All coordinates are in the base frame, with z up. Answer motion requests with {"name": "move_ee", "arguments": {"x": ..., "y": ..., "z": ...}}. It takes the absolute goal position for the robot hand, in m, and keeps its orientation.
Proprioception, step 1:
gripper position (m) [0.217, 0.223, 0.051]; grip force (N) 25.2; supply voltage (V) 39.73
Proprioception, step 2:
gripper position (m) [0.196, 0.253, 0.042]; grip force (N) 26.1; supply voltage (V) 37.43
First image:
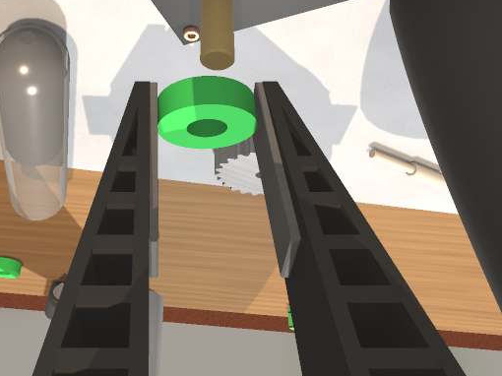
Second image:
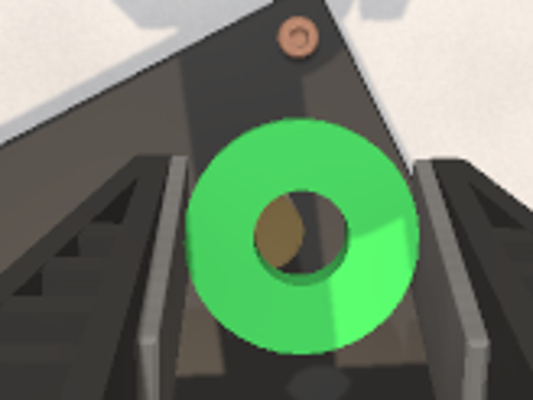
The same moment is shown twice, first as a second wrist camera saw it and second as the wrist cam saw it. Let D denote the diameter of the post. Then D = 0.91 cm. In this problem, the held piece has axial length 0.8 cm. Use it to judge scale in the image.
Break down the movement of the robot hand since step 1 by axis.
[-0.021, 0.030, -0.009]
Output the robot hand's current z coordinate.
0.042
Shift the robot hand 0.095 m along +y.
{"name": "move_ee", "arguments": {"x": 0.196, "y": 0.348, "z": 0.042}}
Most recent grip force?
26.1 N
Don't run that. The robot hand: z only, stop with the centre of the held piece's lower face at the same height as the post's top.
{"name": "move_ee", "arguments": {"x": 0.196, "y": 0.253, "z": 0.031}}
